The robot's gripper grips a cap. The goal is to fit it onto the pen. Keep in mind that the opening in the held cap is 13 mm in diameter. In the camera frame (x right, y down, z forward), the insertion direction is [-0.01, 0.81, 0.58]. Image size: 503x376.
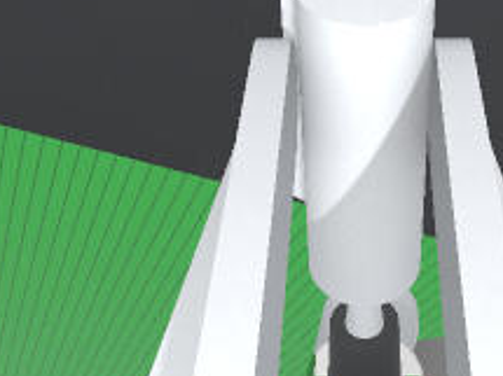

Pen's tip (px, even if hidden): [364, 283]
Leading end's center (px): [364, 261]
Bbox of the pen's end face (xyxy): [352, 274, 376, 292]
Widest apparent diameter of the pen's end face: 24 px
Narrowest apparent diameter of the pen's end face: 19 px
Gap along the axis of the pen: 9.4 mm
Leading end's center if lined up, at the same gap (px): [364, 240]
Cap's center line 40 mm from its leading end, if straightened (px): [365, 33]
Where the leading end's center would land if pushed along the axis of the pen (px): [364, 304]

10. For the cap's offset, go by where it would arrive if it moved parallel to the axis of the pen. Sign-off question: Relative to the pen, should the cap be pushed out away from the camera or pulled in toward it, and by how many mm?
Out away from the camera, 4.0 mm
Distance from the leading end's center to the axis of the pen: 4.0 mm
